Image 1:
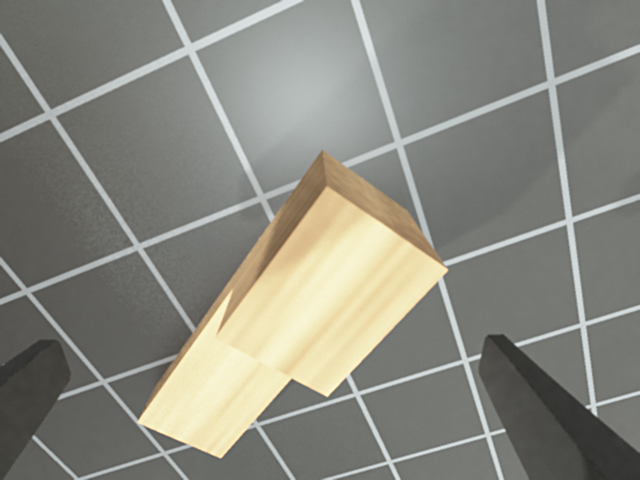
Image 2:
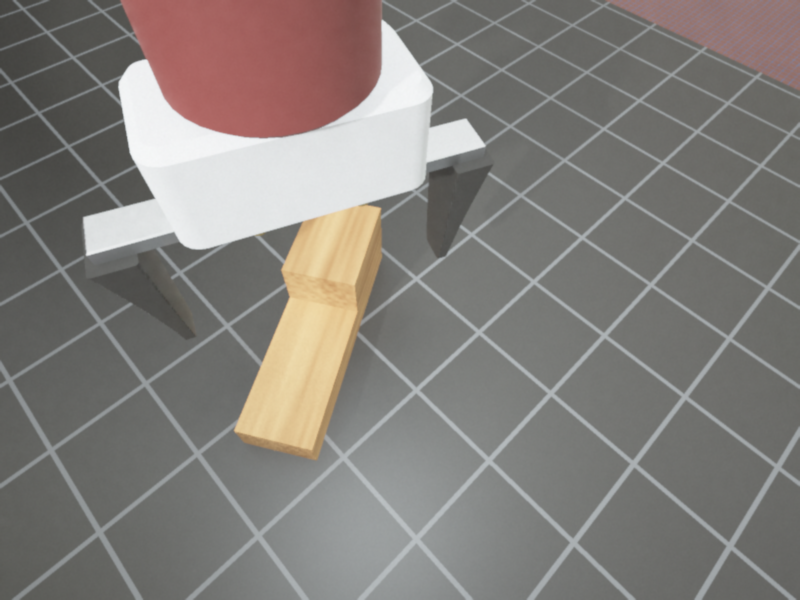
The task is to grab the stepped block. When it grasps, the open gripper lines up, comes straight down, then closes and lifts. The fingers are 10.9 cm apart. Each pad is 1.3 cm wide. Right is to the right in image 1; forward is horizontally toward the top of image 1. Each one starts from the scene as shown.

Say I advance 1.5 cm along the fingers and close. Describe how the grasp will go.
It slips out as the fingers close.

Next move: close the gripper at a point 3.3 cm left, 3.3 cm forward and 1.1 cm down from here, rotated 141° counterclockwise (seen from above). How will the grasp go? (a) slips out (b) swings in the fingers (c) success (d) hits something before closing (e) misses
d

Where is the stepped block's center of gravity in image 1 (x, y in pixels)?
(283, 309)

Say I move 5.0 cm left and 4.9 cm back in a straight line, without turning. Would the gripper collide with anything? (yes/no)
no

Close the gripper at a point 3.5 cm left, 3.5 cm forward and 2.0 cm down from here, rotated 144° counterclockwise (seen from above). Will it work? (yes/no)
no

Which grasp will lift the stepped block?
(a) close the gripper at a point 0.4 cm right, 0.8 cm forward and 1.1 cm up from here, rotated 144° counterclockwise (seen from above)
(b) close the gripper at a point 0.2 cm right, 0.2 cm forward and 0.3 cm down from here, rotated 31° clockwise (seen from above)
(b)

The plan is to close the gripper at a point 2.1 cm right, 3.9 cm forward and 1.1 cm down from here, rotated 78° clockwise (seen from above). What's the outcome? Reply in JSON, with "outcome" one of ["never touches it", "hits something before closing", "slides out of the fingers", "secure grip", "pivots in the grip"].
{"outcome": "slides out of the fingers"}

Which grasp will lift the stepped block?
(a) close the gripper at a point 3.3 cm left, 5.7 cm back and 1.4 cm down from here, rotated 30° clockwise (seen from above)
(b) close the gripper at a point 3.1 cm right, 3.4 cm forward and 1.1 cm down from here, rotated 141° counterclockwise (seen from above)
(b)

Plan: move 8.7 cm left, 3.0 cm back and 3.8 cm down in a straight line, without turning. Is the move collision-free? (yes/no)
no
